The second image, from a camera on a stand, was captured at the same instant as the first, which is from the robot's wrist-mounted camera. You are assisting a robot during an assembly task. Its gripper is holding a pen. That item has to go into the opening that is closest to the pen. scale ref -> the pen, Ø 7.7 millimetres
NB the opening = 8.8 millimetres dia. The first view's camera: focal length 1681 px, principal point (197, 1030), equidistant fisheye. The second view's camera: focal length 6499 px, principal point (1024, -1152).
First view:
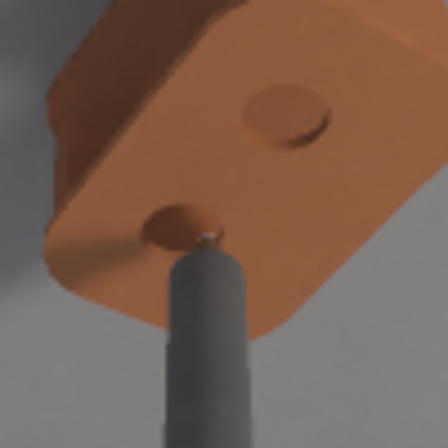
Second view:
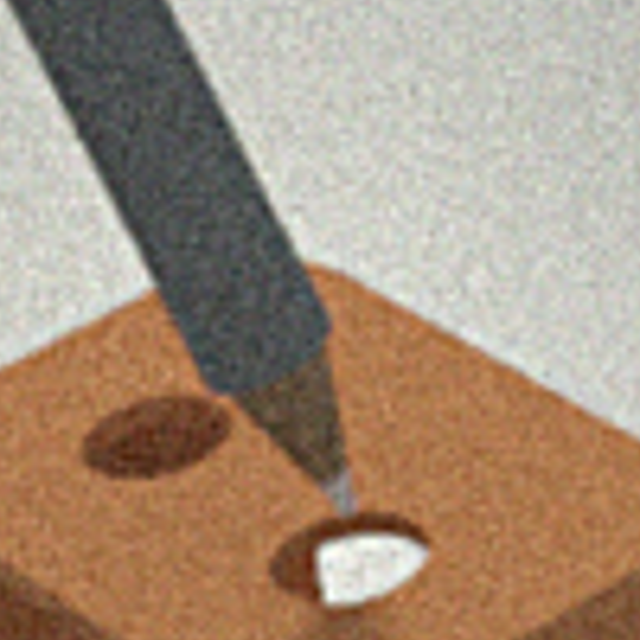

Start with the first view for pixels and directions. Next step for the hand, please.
Swing the pen's rear end 16 degrees away from the camera, pivoting on its leading end. Move the pen 2.5 mm left and 0.6 mm away from the camera. Then push it straight in.
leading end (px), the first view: (206, 235)
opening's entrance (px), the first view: (182, 233)
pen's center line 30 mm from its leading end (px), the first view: (208, 381)
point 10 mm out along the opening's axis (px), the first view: (185, 297)
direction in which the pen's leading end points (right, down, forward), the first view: [0.00, -0.81, 0.59]
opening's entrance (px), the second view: (348, 556)
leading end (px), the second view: (349, 510)
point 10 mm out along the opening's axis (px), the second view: (318, 396)
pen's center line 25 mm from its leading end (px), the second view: (154, 129)
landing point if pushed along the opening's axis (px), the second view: (353, 529)
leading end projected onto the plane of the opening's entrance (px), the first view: (206, 228)
